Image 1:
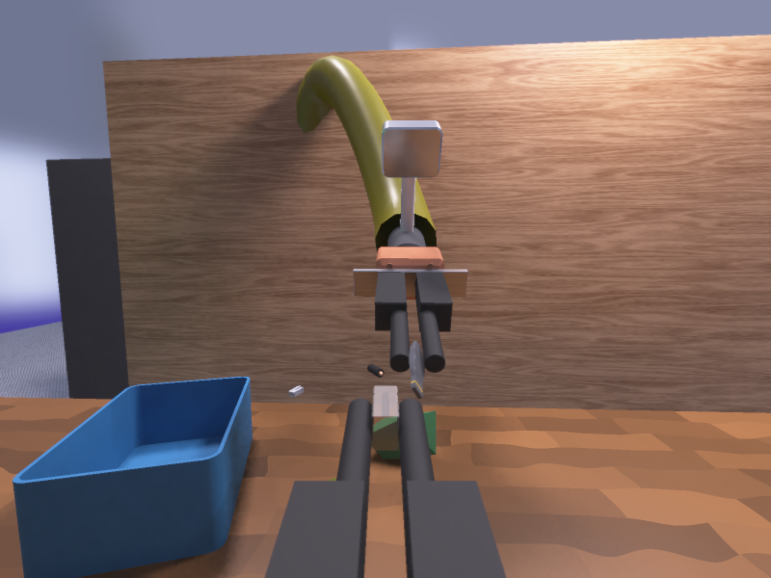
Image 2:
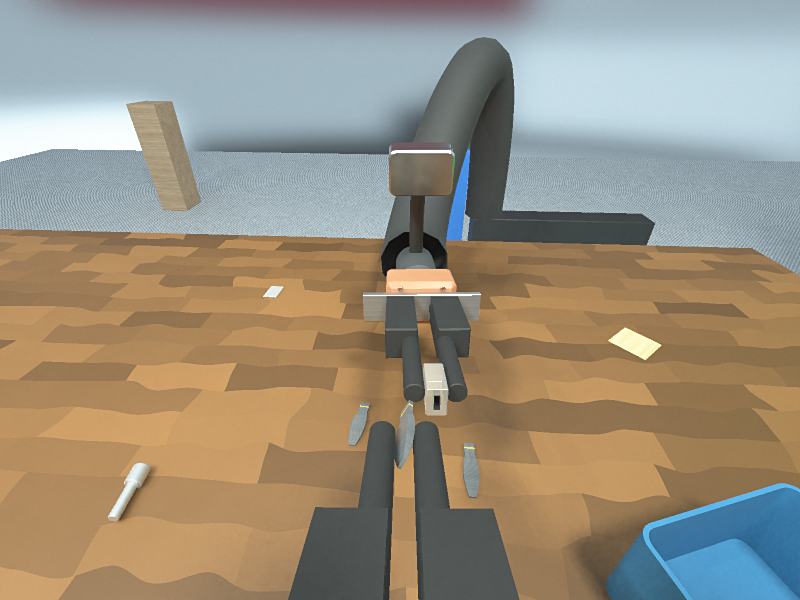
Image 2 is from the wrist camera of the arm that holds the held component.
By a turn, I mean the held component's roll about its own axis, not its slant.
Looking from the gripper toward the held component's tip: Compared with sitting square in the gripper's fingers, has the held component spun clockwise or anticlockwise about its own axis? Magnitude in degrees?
31° clockwise
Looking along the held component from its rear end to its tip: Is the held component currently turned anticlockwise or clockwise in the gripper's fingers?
clockwise
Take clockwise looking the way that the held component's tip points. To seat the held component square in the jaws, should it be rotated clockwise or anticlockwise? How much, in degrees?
31° anticlockwise
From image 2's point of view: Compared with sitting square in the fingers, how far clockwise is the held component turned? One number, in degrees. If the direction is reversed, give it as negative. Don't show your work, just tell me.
+31
